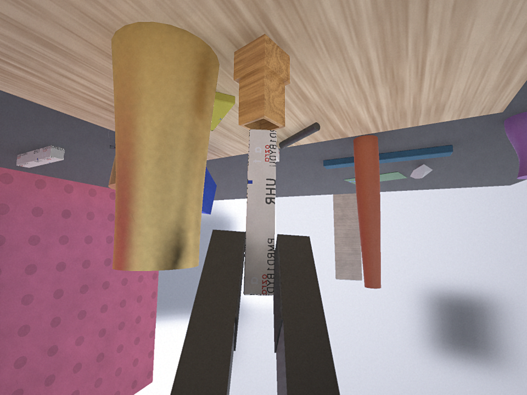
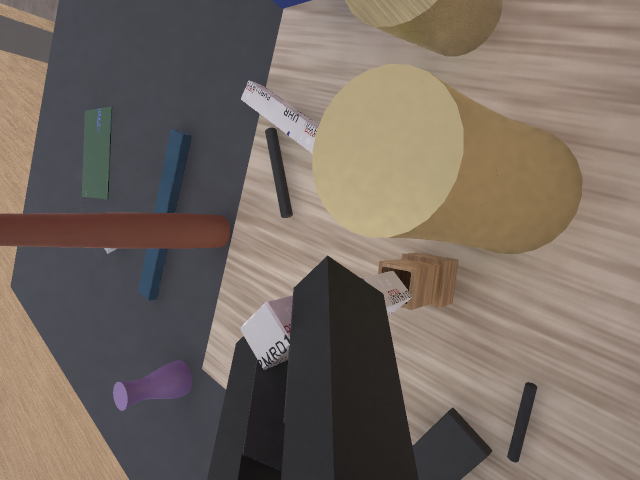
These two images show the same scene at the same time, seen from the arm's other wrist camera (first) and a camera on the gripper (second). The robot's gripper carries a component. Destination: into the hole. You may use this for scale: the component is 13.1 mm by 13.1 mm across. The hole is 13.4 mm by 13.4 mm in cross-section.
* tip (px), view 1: [262, 135]
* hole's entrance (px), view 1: [261, 126]
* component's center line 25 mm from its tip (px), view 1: [261, 183]
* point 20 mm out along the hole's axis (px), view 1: [261, 164]
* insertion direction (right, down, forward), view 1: [0.00, -0.99, 0.13]
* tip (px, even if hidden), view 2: [391, 292]
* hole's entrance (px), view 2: [394, 285]
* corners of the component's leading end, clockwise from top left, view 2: [372, 289], [393, 271], [411, 296], [390, 313]
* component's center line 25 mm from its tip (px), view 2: [361, 303]
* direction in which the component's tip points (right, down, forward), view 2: [0.57, -0.05, 0.82]
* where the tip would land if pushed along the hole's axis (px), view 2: [398, 291]
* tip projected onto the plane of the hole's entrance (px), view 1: [262, 124]
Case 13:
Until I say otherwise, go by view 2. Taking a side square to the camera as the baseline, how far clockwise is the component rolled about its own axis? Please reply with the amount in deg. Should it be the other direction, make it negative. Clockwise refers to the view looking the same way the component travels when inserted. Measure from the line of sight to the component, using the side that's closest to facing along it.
-18.7
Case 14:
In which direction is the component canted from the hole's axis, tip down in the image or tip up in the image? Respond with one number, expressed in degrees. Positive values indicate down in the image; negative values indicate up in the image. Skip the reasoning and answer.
-2.9
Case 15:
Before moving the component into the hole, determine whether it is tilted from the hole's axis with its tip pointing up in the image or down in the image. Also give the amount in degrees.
2.9° up
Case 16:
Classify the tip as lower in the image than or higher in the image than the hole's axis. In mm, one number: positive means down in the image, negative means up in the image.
+2.7
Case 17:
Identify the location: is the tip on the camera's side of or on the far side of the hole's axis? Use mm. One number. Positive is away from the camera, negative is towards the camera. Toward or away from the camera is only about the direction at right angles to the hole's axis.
-1.2
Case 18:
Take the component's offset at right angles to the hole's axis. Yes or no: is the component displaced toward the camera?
Yes
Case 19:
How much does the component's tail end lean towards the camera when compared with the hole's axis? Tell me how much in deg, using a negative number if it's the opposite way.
+2.9
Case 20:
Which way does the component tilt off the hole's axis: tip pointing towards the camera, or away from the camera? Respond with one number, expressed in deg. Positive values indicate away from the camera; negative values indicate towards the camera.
+2.9
